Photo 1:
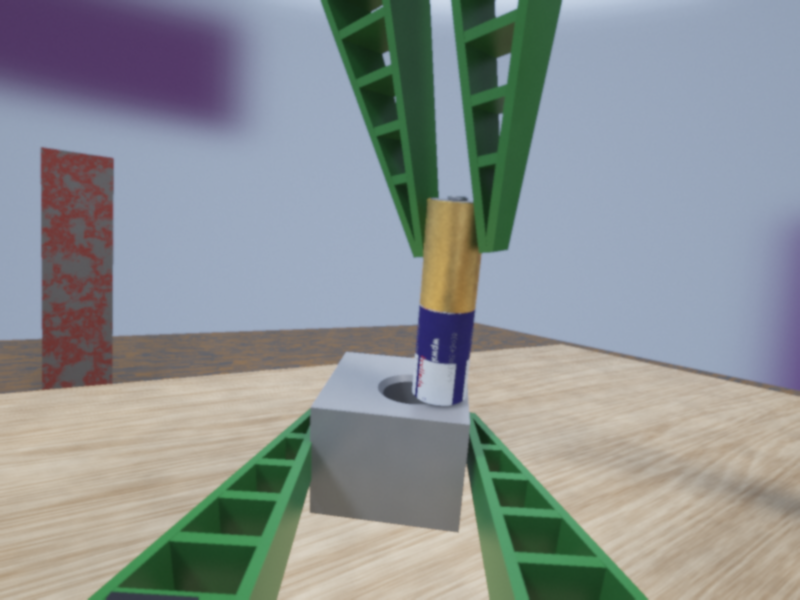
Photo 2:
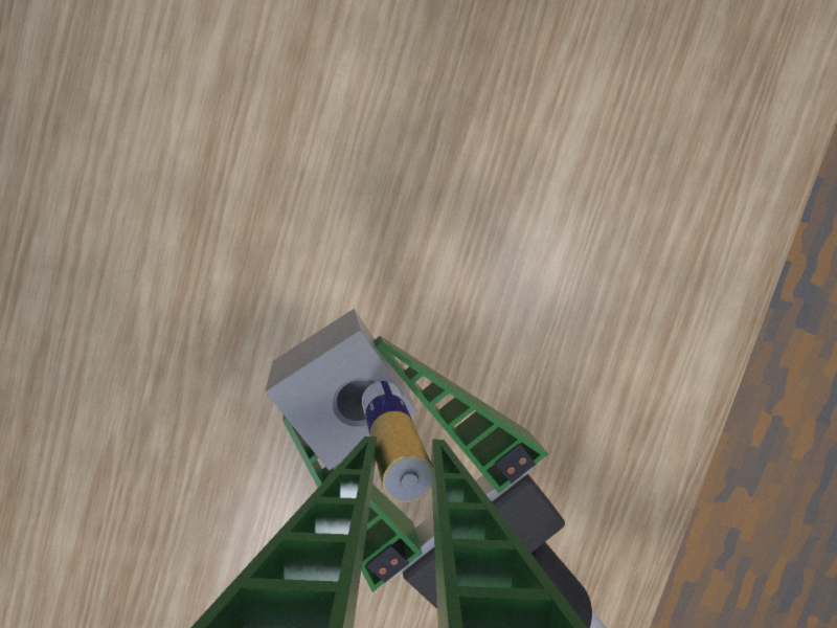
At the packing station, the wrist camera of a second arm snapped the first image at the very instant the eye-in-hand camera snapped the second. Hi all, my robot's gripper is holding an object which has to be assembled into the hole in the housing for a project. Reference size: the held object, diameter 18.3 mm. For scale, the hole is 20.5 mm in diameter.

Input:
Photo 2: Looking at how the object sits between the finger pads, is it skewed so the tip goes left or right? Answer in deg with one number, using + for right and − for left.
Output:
-12

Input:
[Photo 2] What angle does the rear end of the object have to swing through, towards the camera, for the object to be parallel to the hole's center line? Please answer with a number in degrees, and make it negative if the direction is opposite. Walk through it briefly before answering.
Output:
Tip at (381, 399)
50 mm back along its center line: (400, 456)
If it were straight, that would be at (398, 456)
The difference has a component of 0.6 px away from the camera
At about 2.39 px/mm, that's 0.6 / 2.39 = 0.3 mm
Its rear end leans asin(0.3 / 50) = 0° that way
So: 0
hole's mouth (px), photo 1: (412, 388)
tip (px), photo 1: (438, 393)
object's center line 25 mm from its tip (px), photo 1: (445, 324)
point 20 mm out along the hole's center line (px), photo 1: (415, 334)
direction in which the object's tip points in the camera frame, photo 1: [-0.06, 0.96, 0.26]
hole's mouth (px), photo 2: (359, 402)
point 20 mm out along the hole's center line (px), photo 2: (363, 422)
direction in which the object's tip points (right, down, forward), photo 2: [-0.21, -0.25, 0.94]
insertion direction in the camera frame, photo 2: [-0.19, -0.25, 0.95]
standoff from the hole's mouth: 1.1 mm
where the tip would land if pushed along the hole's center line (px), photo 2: (381, 398)
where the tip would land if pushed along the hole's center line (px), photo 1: (438, 396)

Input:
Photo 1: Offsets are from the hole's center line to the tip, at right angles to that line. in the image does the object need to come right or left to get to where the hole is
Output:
left

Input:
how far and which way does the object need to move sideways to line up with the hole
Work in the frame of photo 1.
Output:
9.4 mm left
